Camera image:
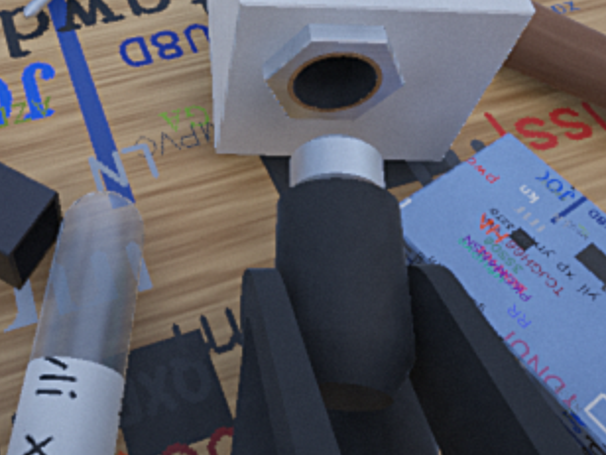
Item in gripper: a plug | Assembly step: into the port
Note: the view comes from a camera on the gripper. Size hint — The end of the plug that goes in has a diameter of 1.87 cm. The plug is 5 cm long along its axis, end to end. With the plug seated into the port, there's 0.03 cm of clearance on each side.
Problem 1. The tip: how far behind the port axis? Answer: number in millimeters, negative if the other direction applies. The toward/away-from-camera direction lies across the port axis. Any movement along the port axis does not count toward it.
-0.9

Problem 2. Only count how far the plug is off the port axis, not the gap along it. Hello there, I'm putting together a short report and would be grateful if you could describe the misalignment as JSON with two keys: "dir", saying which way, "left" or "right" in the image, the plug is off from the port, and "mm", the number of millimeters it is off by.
{"dir": "left", "mm": 2.5}

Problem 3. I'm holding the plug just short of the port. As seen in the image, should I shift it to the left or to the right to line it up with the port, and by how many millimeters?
To the right, 2.5 mm
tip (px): (335, 151)
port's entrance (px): (334, 83)
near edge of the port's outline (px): (329, 56)
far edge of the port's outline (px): (338, 108)
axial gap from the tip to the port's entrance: 19.4 mm
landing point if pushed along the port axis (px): (322, 82)
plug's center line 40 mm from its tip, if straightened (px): (368, 340)
